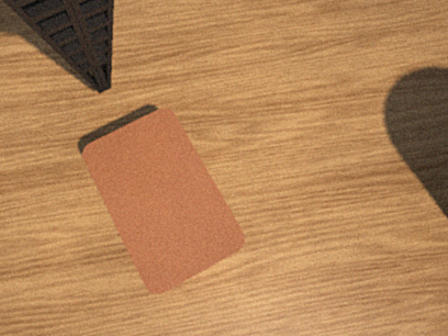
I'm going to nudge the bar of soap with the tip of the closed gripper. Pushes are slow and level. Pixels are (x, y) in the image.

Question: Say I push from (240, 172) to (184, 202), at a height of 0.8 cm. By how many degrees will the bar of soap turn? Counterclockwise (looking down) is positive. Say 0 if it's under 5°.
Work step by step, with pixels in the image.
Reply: In the image, it goes mostly left.
The center of mass is at (161, 198).
The push's line passes below the center of mass.
Pushing left, below the center of mass, turns it clockwise.
Answer: -6
